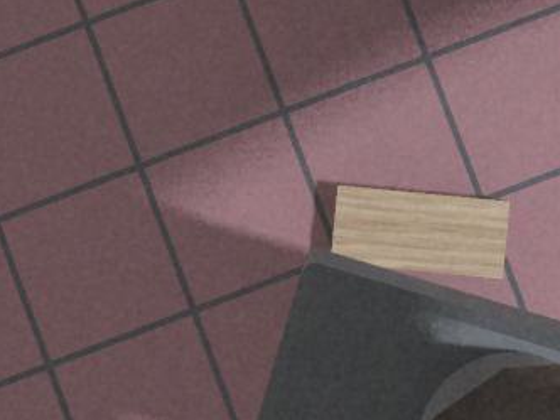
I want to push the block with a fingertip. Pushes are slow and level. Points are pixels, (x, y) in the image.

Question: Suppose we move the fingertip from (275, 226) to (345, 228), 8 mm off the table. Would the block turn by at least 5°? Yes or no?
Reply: No
